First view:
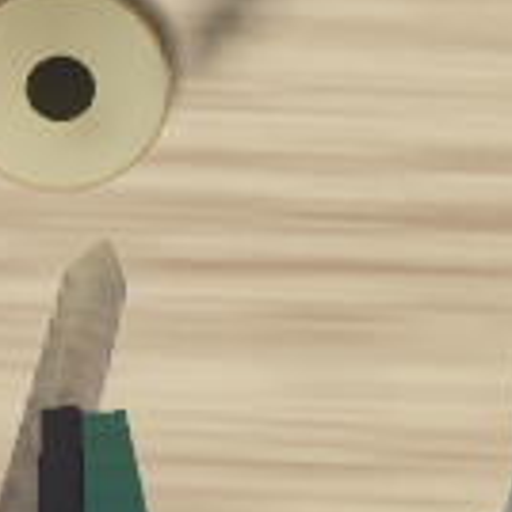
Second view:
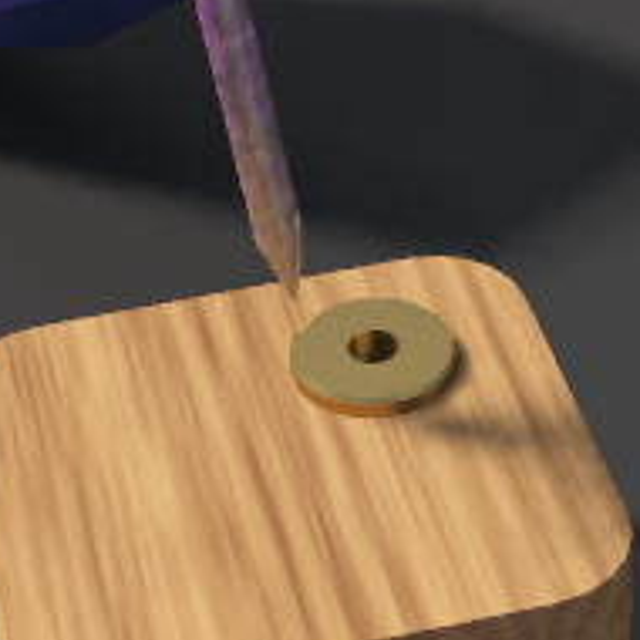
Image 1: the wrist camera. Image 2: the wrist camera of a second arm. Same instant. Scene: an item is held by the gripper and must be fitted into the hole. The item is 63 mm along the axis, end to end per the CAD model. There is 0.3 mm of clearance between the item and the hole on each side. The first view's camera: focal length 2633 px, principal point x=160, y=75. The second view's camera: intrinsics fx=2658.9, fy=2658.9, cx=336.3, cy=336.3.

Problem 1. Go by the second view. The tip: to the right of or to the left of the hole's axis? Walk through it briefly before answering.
Tip at x=294, y=297, hole at x=373, y=346
Gap along the axis ≈ 8.9 mm
Pushed straight in, it lands at x=301, y=384
Its miss has a component of 74.3 px left
Scale that way ≈ 12.28 px/mm
Offset = 74.3 / 12.28 = 6.1 mm
Answer: left
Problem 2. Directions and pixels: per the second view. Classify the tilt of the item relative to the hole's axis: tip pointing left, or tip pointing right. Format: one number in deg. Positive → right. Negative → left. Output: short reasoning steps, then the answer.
Tip at x=294, y=297
20 mm back along its center line: x=239, y=74
If it were straight, that would be at x=277, y=84
The difference has a component of 37.6 px left
At about 13.45 px/mm, that's 37.6 / 13.45 = 2.8 mm
Its back end leans asin(2.8 / 20) = 8° that way, so its tip points right
Answer: 8
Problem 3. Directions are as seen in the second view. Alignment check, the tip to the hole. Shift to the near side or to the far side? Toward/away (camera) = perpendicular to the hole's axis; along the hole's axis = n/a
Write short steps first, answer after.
The second view: tip at x=294, y=297, hole at x=373, y=346
The first view: tip at x=106, y=242, hole at x=60, y=88
Let g be the gap along the axis, d the offset away from the second view's camera, and s the offset to the right in the second view
s ≈ -6.1 mm
In the second view it looks 4.2 mm out along the axis: 0.78 g + 0.63 d + 0.01 s = 4.2
In the first view it looks 2.6 mm across the axis (right is positive): -0.97 d + 0.24 s = 2.6
Solving: g = 8.8 mm, d = -4.2 mm
Answer: far side
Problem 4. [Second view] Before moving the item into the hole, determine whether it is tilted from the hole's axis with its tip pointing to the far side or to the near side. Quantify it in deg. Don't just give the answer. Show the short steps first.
Tip at x=294, y=297
20 mm back along its center line: x=239, y=74
If it were straight, that would be at x=277, y=84
The difference has a component of 16.3 px to the far side
At about 7.37 px/mm, that's 16.3 / 7.37 = 2.2 mm
Its back end leans asin(2.2 / 20) = 6° that way, so its tip points to the near side
Answer: near side, 6°
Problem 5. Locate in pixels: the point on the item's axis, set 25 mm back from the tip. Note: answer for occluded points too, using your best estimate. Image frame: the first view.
x=46, y=466
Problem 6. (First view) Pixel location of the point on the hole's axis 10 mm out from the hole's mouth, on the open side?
x=61, y=140
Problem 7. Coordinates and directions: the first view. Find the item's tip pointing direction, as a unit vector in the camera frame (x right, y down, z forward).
[0.10, -0.40, 0.91]
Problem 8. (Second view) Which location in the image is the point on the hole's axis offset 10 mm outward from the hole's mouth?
x=367, y=249
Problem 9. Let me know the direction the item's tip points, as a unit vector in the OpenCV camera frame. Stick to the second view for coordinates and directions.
[0.20, 0.83, 0.53]
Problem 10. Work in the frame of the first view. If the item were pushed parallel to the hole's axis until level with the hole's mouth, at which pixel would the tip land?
x=103, y=191
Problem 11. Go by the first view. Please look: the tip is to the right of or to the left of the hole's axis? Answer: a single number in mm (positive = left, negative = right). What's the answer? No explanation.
-2.4
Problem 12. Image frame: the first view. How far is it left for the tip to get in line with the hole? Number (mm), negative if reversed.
2.4
